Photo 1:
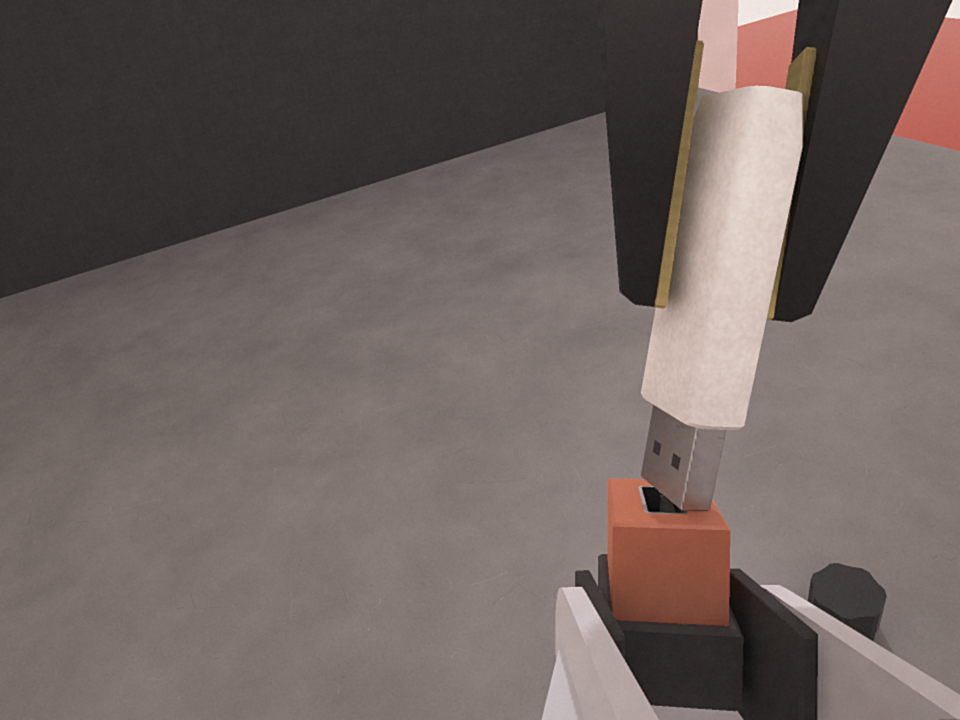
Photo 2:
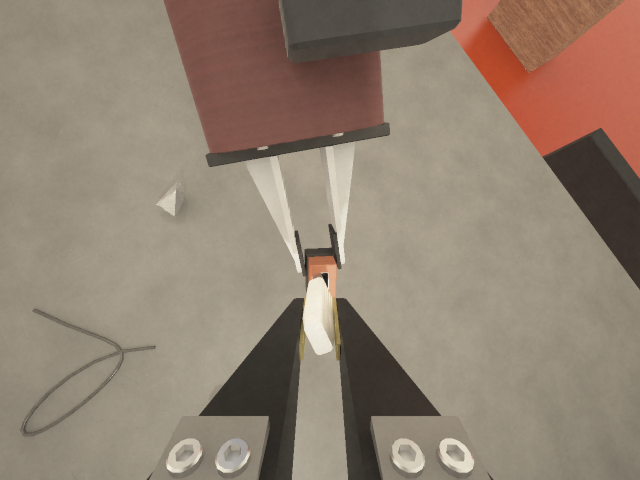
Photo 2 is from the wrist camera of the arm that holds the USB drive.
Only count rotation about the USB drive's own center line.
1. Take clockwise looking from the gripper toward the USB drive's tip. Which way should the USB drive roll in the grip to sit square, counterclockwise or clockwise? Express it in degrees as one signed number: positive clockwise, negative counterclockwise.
23

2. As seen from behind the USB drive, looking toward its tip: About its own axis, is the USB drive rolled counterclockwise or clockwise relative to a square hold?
counterclockwise
